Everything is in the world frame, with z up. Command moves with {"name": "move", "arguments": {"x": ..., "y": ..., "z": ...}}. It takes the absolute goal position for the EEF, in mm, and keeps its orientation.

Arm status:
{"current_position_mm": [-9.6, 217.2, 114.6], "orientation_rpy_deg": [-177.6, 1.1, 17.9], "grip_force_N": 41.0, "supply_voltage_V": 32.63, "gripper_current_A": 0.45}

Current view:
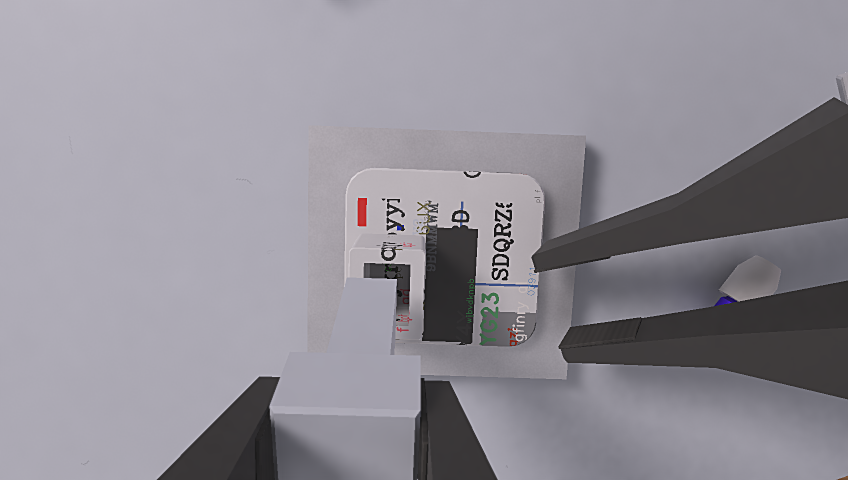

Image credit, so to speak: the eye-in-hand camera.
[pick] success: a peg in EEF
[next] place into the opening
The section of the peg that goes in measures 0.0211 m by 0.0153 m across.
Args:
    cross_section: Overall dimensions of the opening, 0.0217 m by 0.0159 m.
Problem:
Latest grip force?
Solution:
41.0 N

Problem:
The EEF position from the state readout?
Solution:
[-9.6, 217.2, 114.6]
